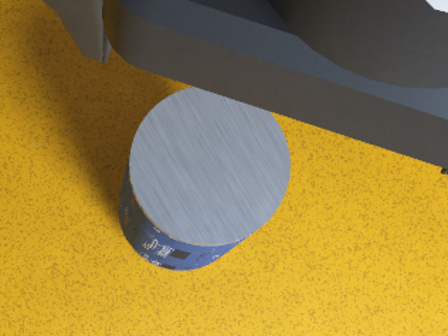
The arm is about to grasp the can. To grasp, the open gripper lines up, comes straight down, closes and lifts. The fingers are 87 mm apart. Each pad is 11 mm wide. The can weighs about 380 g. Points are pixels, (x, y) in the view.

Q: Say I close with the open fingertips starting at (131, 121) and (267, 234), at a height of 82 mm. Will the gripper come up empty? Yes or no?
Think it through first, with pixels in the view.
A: Way in: clear.
The fingers overlap it by 28 mm from their tips.
Width at the pads: 73 mm
Once gripped, the pads press on it head-on.
Weight: about 380 g
Center of mass: (193, 189), 1 mm horizontally from the middle of where it's gripped
The pads can hold that.
Answer: No
